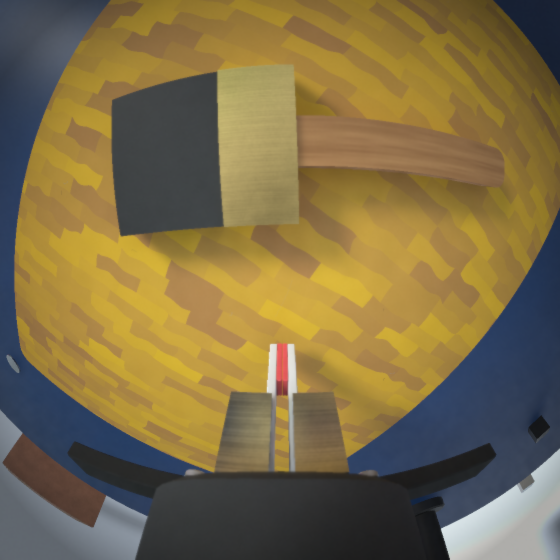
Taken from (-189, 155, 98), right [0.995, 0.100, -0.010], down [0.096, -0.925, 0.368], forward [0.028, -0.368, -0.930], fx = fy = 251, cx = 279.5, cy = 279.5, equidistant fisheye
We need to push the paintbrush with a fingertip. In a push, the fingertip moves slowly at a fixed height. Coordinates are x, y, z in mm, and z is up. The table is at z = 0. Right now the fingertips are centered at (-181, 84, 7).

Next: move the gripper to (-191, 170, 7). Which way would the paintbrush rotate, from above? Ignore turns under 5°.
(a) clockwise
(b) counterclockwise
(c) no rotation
c
